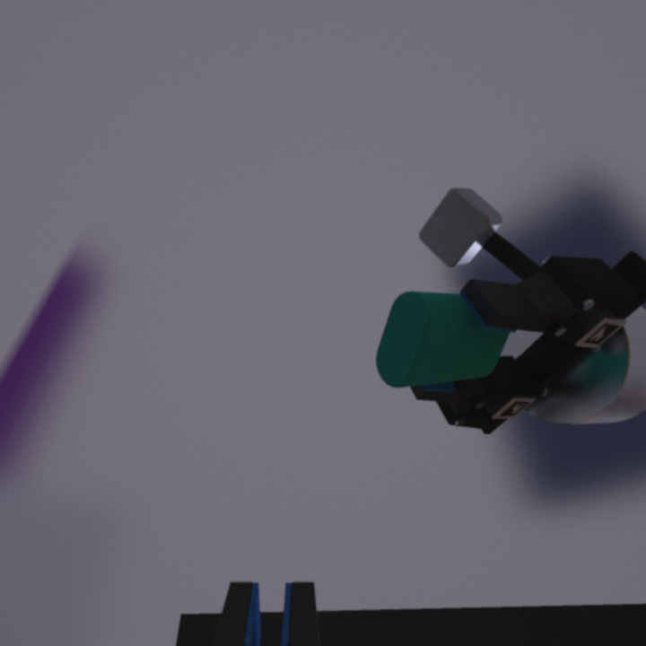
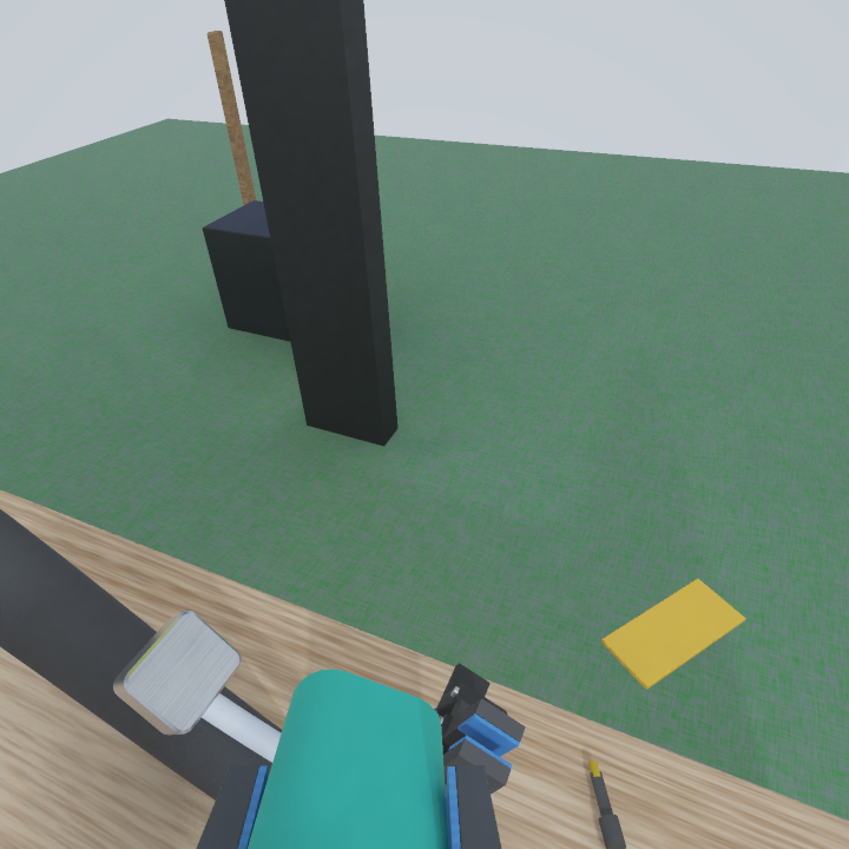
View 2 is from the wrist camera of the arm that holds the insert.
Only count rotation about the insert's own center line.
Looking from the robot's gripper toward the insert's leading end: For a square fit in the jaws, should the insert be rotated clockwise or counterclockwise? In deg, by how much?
Counterclockwise, 22.1°
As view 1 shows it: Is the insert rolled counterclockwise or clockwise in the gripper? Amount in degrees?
Counterclockwise, 22.1°
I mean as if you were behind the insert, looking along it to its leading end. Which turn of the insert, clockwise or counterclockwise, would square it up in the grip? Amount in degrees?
Counterclockwise, 22.1°
